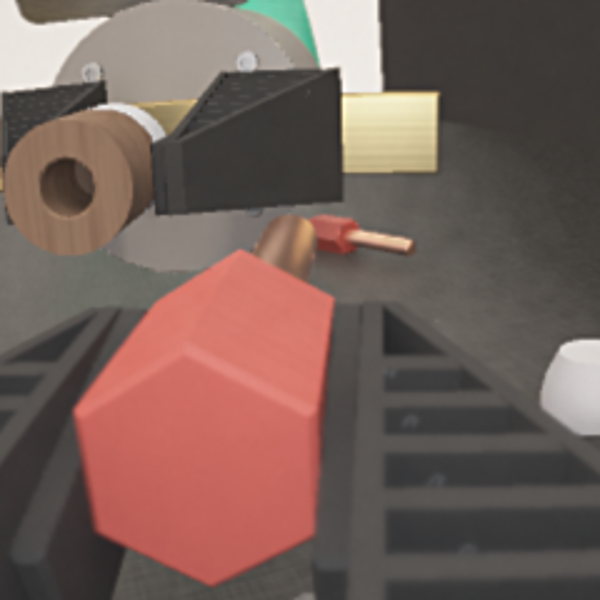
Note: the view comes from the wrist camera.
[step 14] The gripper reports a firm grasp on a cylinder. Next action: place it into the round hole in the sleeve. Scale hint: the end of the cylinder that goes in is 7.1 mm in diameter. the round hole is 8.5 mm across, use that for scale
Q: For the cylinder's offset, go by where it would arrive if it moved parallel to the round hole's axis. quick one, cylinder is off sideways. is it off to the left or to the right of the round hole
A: to the right

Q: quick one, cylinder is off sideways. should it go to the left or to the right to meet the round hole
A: to the left

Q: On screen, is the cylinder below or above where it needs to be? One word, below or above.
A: below

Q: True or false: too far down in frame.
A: True

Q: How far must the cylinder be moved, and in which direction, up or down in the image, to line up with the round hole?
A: 6.0 mm up
